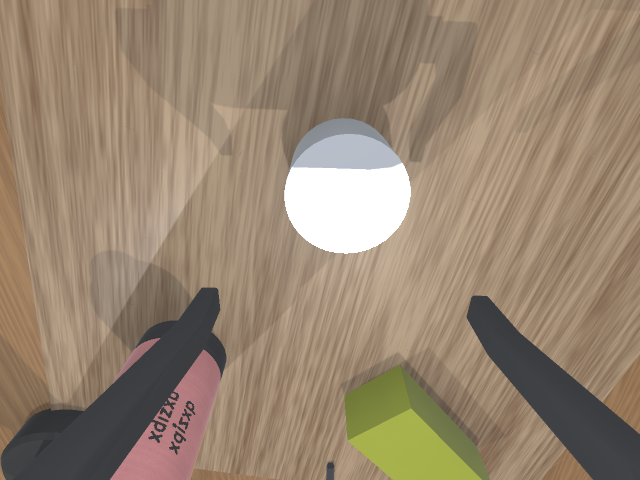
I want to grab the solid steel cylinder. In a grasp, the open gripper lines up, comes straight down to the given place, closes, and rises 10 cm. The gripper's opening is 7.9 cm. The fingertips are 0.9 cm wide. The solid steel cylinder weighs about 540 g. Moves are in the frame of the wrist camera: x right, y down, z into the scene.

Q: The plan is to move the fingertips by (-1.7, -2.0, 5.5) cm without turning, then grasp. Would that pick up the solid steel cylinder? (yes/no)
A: no

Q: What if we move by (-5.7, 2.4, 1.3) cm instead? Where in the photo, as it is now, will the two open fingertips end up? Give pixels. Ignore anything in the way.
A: (66, 361) and (291, 368)

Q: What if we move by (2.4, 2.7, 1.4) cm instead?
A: (299, 369) and (521, 375)
